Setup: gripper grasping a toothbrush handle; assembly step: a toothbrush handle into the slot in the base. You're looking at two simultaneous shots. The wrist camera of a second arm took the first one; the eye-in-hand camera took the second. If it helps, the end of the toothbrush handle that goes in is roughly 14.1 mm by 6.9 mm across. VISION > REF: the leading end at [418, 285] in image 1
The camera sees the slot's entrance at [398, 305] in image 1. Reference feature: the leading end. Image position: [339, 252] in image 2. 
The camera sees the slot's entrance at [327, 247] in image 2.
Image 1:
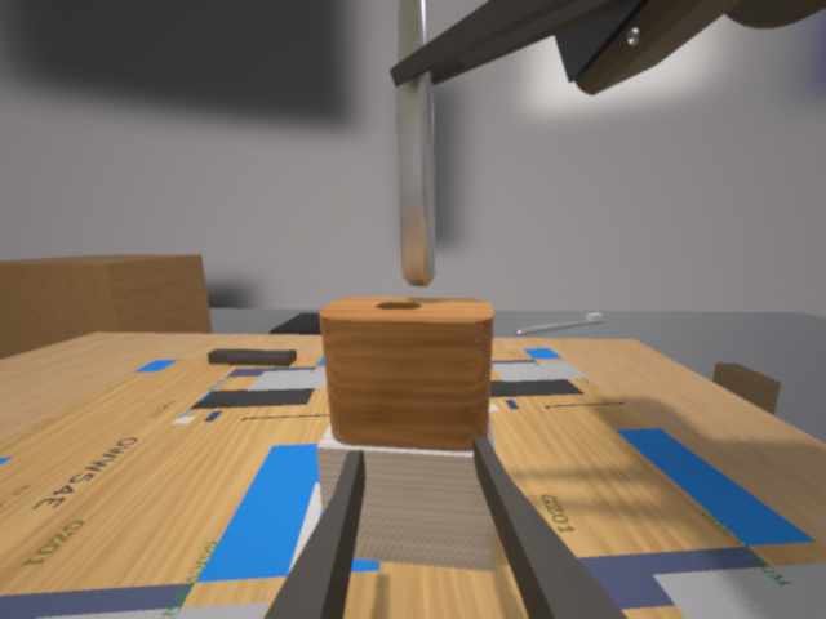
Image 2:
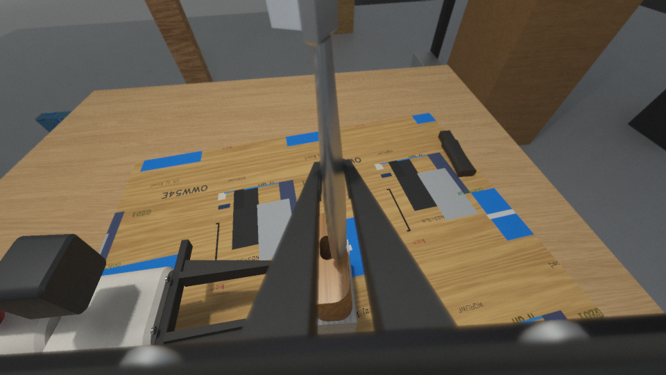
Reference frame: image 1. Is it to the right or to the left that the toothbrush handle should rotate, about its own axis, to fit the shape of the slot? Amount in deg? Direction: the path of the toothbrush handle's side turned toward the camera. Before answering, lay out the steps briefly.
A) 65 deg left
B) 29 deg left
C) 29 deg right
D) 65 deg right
Across its leading end, its midline runs from [409, 284] to [427, 286]
Matched to the slot, that would run from [407, 285] to [429, 285]
So it's rolled about 29° to the left
Final answer: C
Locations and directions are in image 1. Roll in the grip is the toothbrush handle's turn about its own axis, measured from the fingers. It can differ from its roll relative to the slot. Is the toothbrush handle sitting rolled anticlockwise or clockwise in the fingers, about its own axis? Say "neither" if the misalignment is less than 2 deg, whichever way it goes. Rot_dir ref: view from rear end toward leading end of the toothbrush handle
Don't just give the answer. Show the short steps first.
Across its leading end, its midline runs from [409, 284] to [427, 286]
Square in the fingers, that would run from [407, 285] to [429, 285]
So it's rolled about 29° clockwise
Final answer: Clockwise
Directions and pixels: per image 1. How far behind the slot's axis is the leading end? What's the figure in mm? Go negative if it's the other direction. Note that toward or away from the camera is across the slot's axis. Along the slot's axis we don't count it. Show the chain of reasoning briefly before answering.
Image 1: leading end at [418, 285], slot at [398, 305]
Image 2: leading end at [339, 252], slot at [327, 247]
Let g be the gap along the axis, d the offset away from image 1's camera, and s the offset to the right in image 1
s ≈ 7.8 mm
In image 1 it looks 7.7 mm out along the axis: 0.96 g + 0.28 d - 0.01 s = 7.7
In image 2 it looks 6.4 mm across the axis (right is positive): 1.0 d - 0.07 s = 6.4
Solving: g = 6.1 mm, d = 6.9 mm
Final answer: +6.9
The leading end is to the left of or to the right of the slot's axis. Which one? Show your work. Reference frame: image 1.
Leading end at [418, 285], slot at [398, 305]
Gap along the axis ≈ 6.1 mm
Pushed straight in, it lands at [418, 300]
Its miss has a component of 20.1 px to the right
Scale that way ≈ 2.59 px/mm
Offset = 20.1 / 2.59 = 7.8 mm
Final answer: Right
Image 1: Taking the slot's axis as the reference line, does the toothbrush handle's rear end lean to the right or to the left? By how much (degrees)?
0 deg
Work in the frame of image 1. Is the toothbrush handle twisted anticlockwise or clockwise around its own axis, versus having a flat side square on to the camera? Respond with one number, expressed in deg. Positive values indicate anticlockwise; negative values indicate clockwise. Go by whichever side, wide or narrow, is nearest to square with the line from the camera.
-34
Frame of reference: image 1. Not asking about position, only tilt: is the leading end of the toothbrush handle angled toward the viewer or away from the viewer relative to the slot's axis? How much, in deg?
3 deg toward
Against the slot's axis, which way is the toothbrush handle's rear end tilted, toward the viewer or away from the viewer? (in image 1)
Away
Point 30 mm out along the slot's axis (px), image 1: [396, 223]
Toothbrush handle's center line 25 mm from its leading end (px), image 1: [417, 219]
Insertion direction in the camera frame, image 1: [0.02, 0.96, 0.29]
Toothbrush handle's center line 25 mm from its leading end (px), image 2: [337, 231]
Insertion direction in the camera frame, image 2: [0.12, 0.63, 0.77]
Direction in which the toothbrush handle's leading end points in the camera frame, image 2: [0.07, 0.64, 0.76]
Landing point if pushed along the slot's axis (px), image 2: [339, 256]
